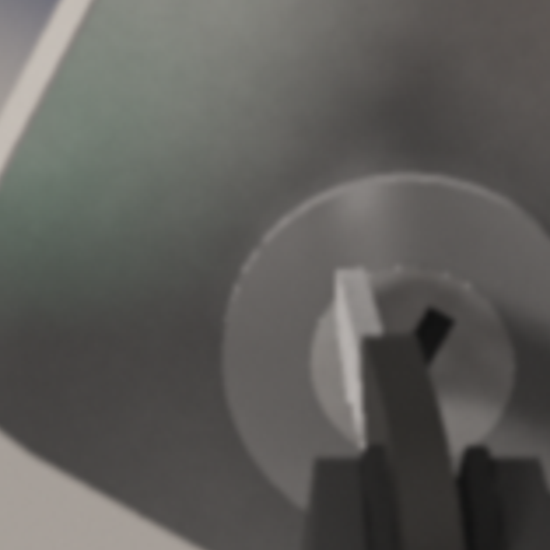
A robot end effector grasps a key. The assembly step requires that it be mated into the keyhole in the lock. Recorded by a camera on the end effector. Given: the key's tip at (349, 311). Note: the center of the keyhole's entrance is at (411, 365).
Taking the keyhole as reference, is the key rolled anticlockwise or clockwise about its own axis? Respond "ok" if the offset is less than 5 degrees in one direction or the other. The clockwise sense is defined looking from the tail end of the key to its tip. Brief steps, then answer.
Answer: Across its tip, its midline runs from (336, 312) to (362, 310)
Matched to the keyhole, that would run from (338, 306) to (361, 317)
So it's rolled about 32° anticlockwise
So: anticlockwise
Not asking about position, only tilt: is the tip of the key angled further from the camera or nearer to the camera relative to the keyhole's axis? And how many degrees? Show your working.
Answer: If it were straight, the key would be seen about 21° from end-on
It's seen about 24° from end-on
Its tail end leans 24 - 21 = 3° further from the camera, so its tip points nearer to the camera
So: nearer, 3 degrees
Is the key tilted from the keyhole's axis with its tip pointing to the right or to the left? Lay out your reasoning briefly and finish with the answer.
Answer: Tip at (349, 311)
30 mm back along its center line: (405, 526)
If it were straight, that would be at (348, 504)
The difference has a component of 55.9 px to the right
At about 17.66 px/mm, that's 55.9 / 17.66 = 3.2 mm
Its tail end leans asin(3.2 / 30) = 6° that way, so its tip points to the left
So: left
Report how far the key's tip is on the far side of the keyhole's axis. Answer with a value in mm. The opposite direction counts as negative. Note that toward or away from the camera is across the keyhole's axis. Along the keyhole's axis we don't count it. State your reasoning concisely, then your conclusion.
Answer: Tip at (349, 311), keyhole at (411, 365)
Gap along the axis ≈ 2.8 mm
Pushed straight in, it lands at (349, 297)
Its miss has a component of 67.9 px nearer to the camera
Scale that way ≈ 13.01 px/mm
Offset = 67.9 / 13.01 = 5.2 mm
So: -5.2
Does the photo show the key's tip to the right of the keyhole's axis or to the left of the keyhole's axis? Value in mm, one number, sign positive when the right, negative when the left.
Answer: -4.4
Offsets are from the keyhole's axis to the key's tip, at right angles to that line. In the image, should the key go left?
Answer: No
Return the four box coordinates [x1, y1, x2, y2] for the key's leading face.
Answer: [335, 293, 363, 330]
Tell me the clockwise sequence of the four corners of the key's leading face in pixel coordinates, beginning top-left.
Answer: (335, 295), (361, 293), (363, 328), (337, 330)
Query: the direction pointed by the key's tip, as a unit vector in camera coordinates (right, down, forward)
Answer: [0.00, -0.16, 0.99]
